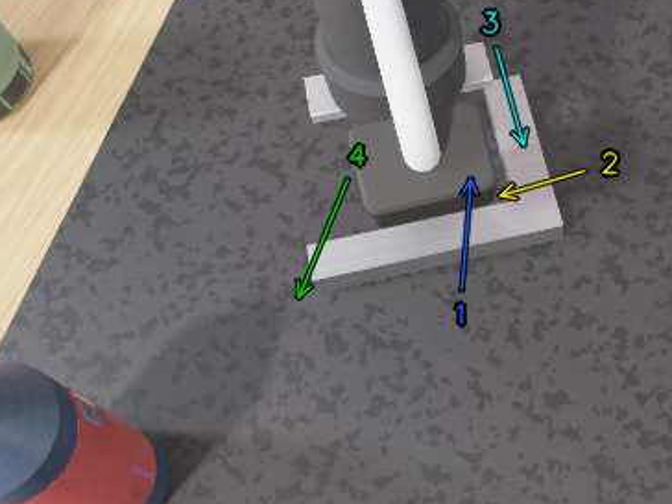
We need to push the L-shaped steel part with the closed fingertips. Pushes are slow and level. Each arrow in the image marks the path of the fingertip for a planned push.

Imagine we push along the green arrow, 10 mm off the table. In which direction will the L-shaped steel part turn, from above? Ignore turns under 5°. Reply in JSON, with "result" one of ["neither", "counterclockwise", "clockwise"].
{"result": "counterclockwise"}
